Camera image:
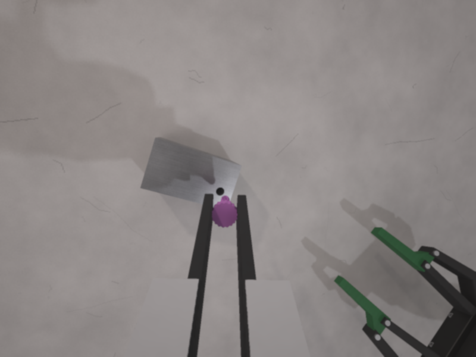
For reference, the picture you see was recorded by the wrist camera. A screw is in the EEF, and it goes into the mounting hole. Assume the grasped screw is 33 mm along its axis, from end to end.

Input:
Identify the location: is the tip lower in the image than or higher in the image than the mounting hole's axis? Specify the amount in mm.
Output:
Lower, 0.5 mm

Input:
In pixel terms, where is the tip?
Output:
(225, 199)

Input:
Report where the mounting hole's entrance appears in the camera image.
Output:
(220, 191)

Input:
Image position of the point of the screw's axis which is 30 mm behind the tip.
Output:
(224, 213)

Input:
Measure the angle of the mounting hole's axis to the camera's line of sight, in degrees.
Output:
16.5 deg

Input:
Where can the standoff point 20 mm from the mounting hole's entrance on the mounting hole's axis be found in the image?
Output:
(224, 198)

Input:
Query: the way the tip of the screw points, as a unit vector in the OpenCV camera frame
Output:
[-0.04, -0.18, 0.98]

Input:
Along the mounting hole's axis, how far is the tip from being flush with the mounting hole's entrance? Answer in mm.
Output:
Can't tell exactly from this far: about 14 to 33 mm. A closer look would help.

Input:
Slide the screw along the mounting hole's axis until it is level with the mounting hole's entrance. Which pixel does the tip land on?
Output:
(220, 192)
